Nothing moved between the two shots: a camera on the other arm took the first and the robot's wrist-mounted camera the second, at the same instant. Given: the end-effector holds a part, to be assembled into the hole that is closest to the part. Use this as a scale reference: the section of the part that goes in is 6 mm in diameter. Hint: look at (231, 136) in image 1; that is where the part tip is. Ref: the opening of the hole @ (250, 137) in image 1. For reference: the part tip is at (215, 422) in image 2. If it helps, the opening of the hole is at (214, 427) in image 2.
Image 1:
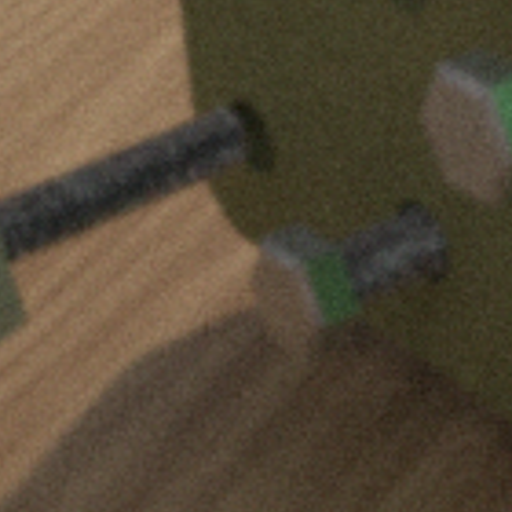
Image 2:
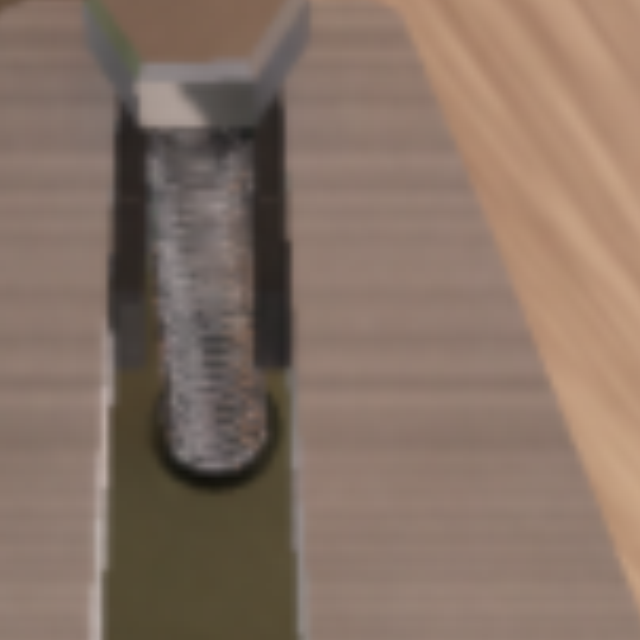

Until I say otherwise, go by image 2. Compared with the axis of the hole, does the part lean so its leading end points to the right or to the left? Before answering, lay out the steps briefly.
Leading end at (215, 422)
30 mm back along its center line: (199, 90)
If it were straight, that would be at (217, 101)
The difference has a component of 17.7 px to the left
At about 20.39 px/mm, that's 17.7 / 20.39 = 0.9 mm
Its tail end leans asin(0.9 / 30) = 2° that way, so its leading end points to the right
Final answer: Right
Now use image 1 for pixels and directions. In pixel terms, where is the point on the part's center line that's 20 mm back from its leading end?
(41, 216)
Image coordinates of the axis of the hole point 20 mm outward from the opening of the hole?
(59, 210)
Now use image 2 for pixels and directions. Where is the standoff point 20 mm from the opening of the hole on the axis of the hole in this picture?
(215, 226)
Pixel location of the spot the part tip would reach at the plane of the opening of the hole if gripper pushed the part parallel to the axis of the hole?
(215, 441)
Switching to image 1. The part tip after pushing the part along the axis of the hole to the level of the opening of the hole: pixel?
(249, 129)
